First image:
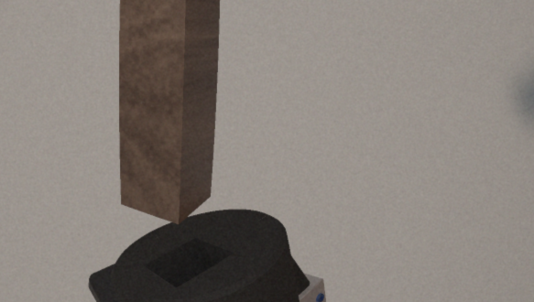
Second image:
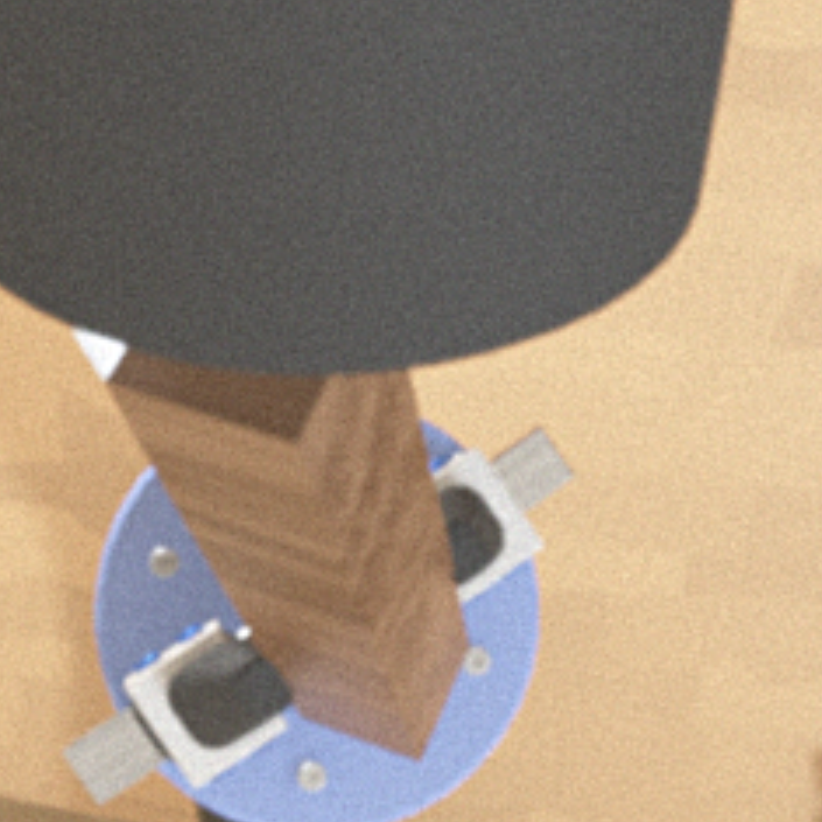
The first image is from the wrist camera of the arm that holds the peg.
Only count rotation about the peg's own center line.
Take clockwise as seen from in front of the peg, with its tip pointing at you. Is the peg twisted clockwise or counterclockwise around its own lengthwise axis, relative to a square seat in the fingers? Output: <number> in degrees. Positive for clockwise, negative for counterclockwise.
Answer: -32

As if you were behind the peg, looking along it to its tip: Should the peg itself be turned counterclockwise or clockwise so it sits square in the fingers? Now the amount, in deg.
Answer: Counterclockwise, 32°

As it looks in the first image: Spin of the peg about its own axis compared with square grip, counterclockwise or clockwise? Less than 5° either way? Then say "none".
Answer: Clockwise
